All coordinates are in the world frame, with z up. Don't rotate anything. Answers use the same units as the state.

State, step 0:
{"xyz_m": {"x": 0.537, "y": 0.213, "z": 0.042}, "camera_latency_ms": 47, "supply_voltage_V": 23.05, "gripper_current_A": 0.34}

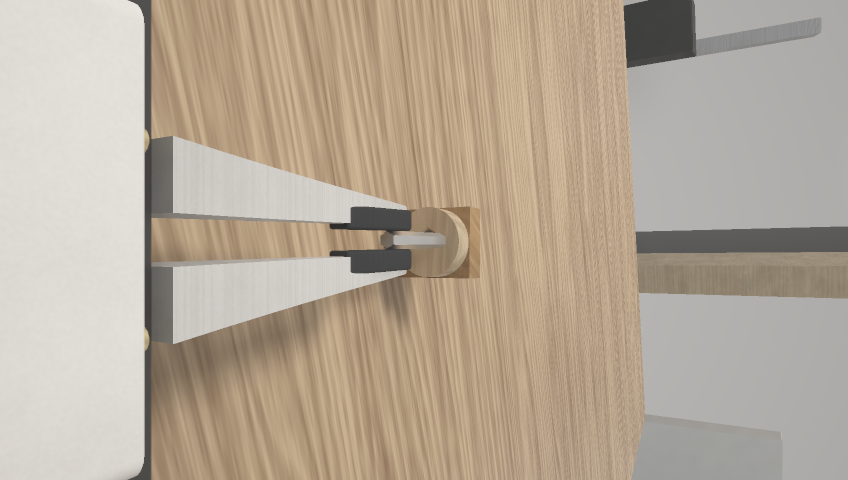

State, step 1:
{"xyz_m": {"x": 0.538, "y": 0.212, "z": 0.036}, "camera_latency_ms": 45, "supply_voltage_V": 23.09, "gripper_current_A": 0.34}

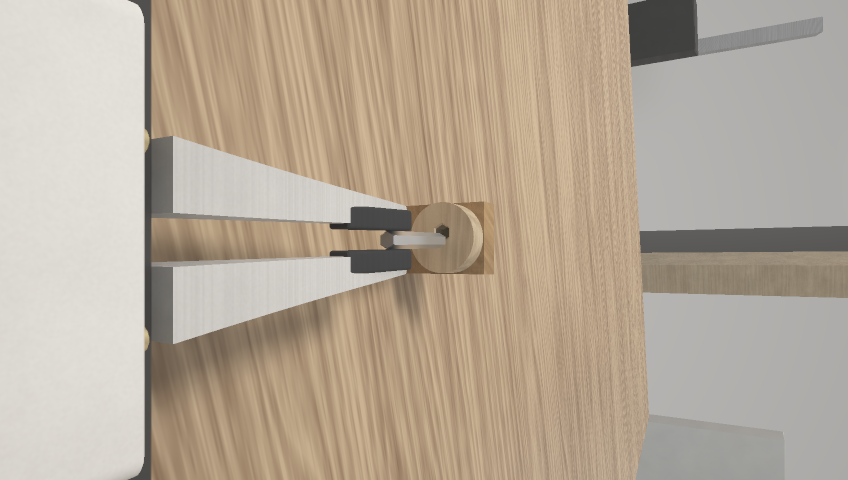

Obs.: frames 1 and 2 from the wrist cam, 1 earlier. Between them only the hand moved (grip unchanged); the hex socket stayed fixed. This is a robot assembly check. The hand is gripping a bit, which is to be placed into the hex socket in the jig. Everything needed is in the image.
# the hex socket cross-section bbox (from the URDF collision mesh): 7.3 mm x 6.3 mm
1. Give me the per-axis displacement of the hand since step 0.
{"x": 0.001, "y": -0.001, "z": -0.006}
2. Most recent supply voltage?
23.09 V
